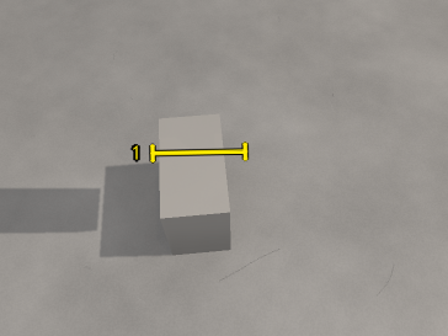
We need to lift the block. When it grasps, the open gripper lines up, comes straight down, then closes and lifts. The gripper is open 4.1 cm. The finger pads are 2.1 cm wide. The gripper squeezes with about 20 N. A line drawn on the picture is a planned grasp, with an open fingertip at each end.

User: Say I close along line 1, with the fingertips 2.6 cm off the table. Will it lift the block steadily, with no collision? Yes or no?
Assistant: Yes
